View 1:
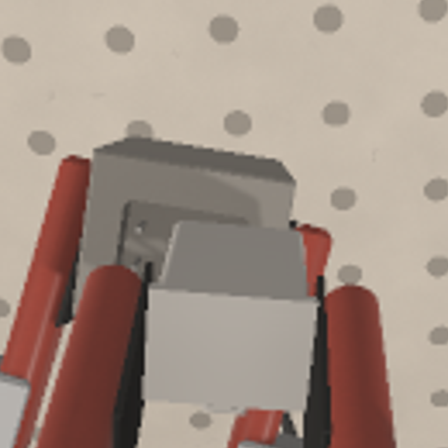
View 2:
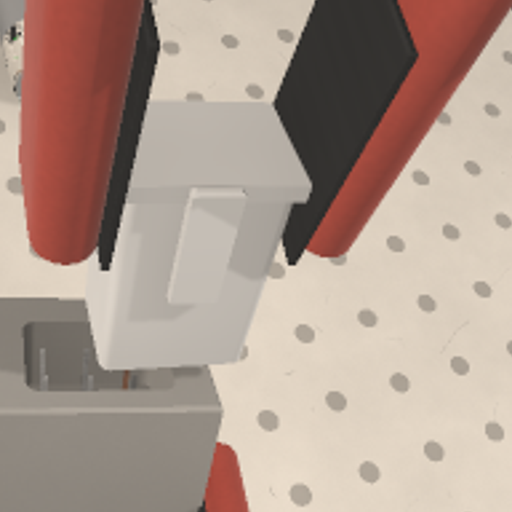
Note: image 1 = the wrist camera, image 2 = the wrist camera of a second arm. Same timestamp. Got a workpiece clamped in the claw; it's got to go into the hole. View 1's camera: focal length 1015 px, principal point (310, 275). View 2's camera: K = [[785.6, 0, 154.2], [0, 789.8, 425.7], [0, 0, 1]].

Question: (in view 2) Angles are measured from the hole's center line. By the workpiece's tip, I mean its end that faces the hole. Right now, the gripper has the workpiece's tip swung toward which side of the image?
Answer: Left

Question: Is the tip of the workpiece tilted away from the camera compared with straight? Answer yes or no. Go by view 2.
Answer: yes

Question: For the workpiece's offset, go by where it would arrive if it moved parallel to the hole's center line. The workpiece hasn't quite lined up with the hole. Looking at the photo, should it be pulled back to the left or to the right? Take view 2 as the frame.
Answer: It should be pulled back to the left.

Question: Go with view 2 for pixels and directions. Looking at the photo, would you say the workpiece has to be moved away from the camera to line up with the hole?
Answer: No

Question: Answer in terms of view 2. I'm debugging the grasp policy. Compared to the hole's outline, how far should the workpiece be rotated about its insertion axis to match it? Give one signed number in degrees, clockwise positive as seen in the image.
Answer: 4°
